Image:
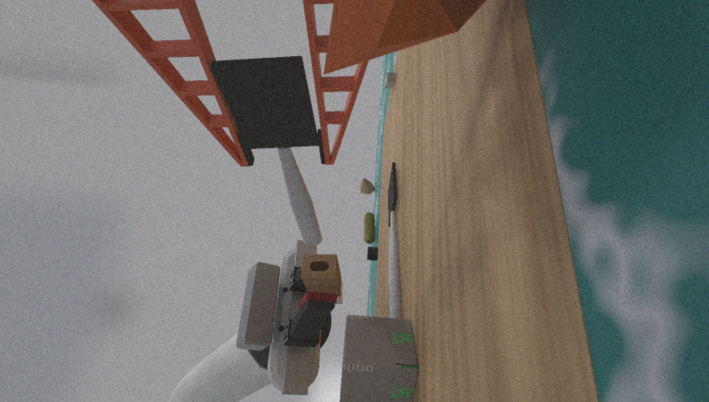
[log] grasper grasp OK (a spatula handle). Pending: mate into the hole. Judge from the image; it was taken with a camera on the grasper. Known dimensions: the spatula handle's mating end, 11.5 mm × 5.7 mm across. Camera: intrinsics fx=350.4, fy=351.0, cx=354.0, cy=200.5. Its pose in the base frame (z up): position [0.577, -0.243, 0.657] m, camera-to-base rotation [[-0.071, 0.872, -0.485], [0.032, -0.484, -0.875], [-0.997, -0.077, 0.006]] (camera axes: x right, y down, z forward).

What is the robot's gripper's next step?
Tilt the spatula handle's tail end 2° to the near side, pivoting on its leading end. Move the spatula handle 1 mm left and 4 mm to the near side. Then guide it straight in.
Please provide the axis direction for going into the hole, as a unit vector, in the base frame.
[0.08, -0.99, -0.08]
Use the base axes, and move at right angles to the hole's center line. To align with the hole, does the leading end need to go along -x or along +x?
+x
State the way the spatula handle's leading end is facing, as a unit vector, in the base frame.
[0.11, -0.99, -0.10]
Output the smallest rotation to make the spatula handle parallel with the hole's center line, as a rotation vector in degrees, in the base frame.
[-1, 0, -2]
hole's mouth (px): [319, 266]
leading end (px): [314, 242]
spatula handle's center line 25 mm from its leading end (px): [307, 221]
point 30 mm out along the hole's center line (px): [312, 245]
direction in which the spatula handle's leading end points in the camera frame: [0.06, 0.58, 0.81]
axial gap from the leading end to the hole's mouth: 25 mm
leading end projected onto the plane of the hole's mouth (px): [319, 260]
